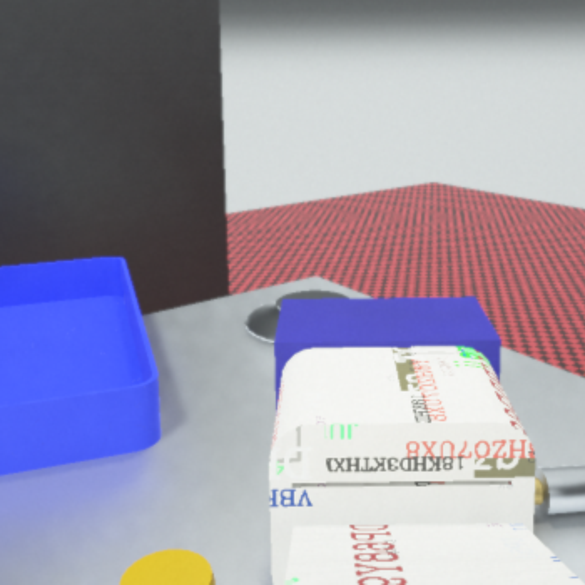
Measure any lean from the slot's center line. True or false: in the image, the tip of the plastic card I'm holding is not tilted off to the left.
False
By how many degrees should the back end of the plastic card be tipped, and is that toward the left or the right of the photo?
4°, toward the left.
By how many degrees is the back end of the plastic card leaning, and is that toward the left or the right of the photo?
4°, toward the right.
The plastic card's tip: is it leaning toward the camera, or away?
away
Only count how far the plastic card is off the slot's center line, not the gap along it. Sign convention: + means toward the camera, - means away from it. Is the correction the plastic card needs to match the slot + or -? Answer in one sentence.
The correction is +.
